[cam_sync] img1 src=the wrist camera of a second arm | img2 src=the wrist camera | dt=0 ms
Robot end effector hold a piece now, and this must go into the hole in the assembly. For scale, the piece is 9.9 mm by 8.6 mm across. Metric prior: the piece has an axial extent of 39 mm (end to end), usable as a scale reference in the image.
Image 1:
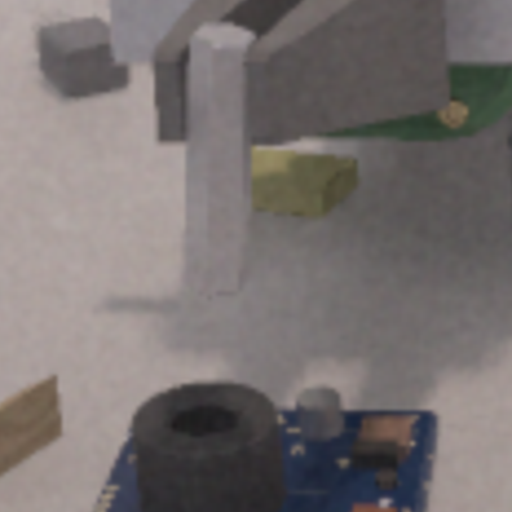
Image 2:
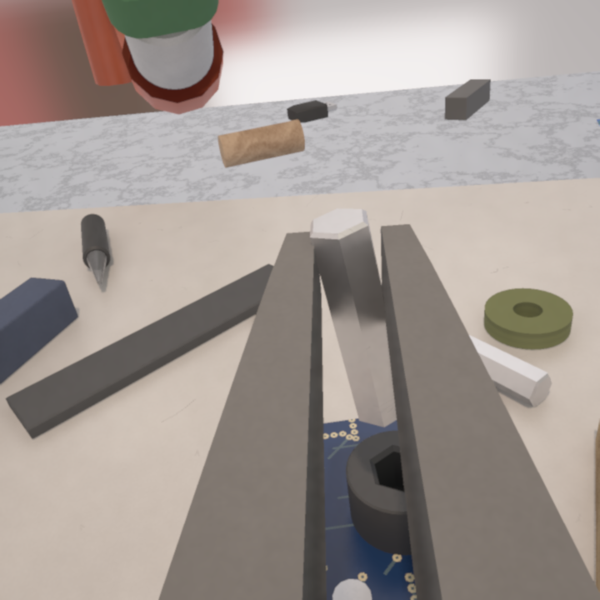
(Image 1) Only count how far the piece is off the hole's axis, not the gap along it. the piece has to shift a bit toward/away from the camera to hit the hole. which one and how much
toward, 2 mm

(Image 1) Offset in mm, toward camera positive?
-2 mm

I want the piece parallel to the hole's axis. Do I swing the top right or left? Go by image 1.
left

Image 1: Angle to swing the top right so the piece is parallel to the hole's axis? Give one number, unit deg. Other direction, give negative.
-7

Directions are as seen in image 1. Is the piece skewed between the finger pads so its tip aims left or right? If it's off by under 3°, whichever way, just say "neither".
left

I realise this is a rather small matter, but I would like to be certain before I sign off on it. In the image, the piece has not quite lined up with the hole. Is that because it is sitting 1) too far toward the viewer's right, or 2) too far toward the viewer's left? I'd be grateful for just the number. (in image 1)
1

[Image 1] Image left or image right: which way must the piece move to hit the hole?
Image left

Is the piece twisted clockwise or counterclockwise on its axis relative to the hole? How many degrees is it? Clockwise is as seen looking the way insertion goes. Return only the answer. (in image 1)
clockwise, 7°

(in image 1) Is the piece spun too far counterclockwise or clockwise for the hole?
Clockwise

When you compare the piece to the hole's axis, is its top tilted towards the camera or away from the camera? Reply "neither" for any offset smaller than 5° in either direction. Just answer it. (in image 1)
neither

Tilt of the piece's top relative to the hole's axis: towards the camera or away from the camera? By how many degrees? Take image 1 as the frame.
towards, 1°

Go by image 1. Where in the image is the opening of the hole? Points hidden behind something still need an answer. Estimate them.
x=204, y=415

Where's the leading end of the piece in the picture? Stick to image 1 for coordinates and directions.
x=215, y=284

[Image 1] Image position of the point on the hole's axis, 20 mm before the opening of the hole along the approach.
x=190, y=287

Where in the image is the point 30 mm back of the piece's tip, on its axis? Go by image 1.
x=221, y=90

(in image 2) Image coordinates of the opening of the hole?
x=399, y=467

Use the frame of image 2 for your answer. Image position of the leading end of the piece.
x=382, y=409

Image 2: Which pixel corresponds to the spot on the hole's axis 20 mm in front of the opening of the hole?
x=395, y=393

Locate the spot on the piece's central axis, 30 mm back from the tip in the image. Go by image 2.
x=349, y=270

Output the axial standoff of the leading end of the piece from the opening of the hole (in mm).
19 mm

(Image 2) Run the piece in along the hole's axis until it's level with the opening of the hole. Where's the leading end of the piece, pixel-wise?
x=387, y=480

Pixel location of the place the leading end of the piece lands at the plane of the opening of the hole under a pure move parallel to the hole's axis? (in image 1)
x=228, y=406

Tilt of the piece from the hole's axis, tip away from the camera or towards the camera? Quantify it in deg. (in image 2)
away, 1°
